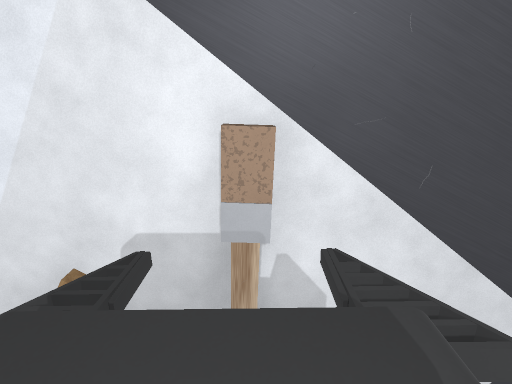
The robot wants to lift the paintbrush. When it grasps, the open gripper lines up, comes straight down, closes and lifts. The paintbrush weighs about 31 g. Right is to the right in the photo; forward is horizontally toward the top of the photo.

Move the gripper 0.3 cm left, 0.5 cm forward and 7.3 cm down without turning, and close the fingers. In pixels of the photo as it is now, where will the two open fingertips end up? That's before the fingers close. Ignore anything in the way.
(188, 189) and (292, 187)

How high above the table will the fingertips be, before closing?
0.3 cm

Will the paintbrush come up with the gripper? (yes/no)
yes

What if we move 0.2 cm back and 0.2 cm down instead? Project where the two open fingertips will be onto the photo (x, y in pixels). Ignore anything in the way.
(155, 260) and (320, 257)

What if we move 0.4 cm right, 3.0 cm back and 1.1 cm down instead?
(175, 302) and (318, 301)

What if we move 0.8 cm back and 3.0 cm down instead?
(175, 240) and (306, 237)

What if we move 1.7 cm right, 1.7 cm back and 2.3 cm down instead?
(208, 264) and (344, 262)

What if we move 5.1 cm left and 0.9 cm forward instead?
(15, 236) and (186, 233)
